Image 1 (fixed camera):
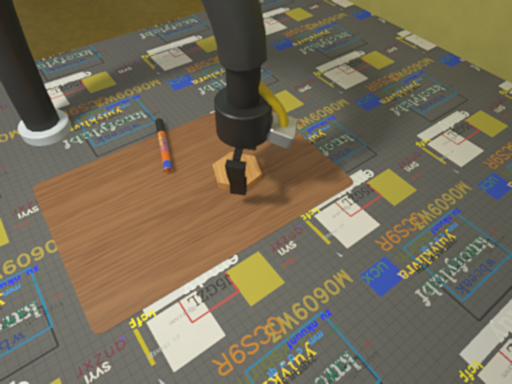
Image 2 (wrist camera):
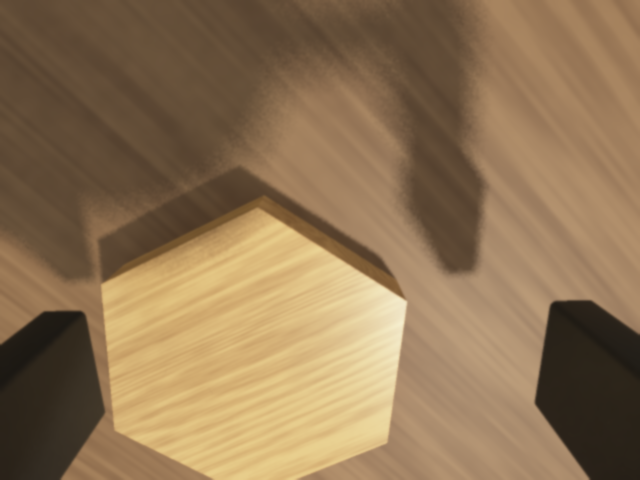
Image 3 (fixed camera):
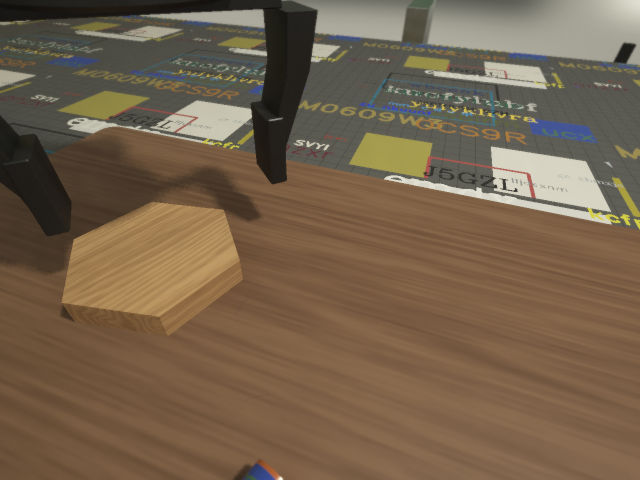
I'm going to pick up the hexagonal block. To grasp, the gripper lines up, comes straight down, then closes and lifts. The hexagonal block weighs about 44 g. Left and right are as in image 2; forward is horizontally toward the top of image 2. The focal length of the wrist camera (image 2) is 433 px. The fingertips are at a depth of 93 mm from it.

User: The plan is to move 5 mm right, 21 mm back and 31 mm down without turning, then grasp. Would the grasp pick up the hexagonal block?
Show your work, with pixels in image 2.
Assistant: Open fingertips: (176, 365) and (496, 358)
Their height above the table: 3 mm
Way in: a finger hits the hexagonal block at (128, 348).
Answer: No.
